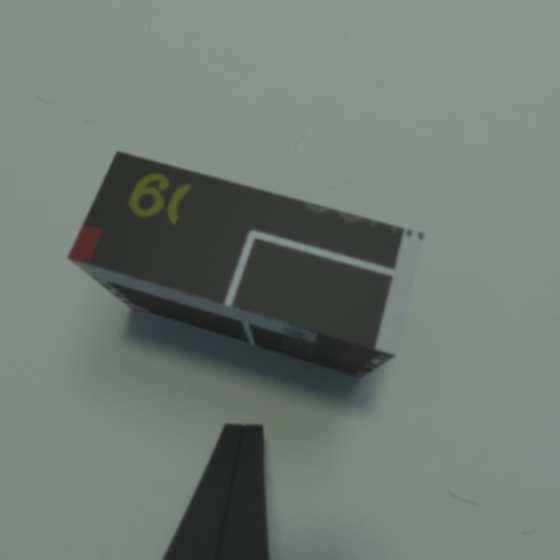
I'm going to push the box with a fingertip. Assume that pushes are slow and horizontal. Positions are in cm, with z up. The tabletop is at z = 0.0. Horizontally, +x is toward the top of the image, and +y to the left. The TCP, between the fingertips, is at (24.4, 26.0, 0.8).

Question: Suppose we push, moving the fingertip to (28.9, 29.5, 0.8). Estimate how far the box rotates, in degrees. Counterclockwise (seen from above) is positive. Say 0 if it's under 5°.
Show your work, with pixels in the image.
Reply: The push goes from (244, 443) to (122, 274).
In the image, it goes mostly up.
The center of mass is at (252, 276). Projected to the push's height, it's at (256, 291).
The push's line passes left of the center of mass.
Pushing up, left of the center of mass, turns it clockwise.
Answer: -14

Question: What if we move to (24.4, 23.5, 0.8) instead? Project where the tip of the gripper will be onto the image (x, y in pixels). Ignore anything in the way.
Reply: (339, 443)
